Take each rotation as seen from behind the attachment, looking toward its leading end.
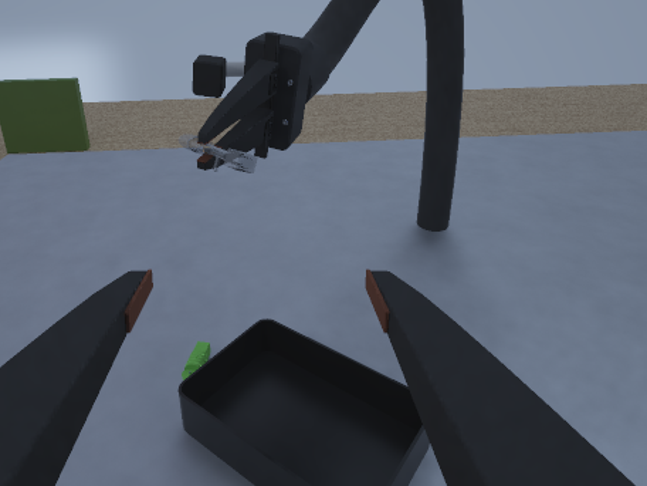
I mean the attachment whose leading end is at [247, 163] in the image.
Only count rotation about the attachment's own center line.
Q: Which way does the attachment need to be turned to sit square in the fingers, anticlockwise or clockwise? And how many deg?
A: 22° clockwise
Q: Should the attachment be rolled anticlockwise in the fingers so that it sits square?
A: No
